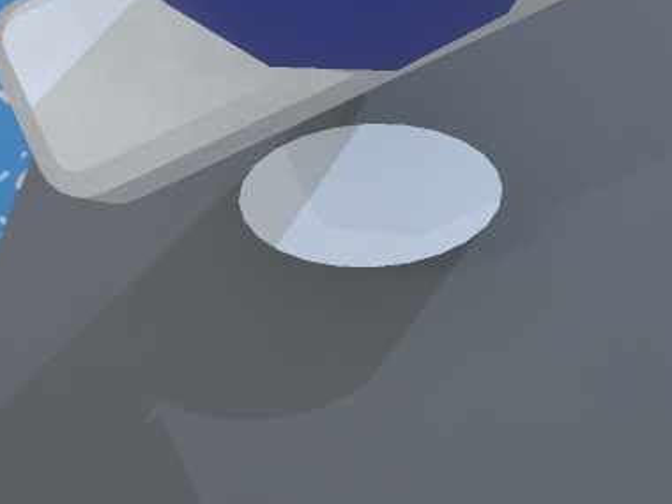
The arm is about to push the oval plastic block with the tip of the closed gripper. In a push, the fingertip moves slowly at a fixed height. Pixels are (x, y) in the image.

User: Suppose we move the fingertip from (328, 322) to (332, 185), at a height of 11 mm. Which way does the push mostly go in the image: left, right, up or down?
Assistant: up

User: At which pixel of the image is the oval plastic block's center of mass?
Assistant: (373, 197)

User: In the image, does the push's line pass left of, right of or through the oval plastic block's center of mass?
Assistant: Left of it

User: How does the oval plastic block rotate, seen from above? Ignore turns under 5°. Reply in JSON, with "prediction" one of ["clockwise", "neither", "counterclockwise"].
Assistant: {"prediction": "clockwise"}
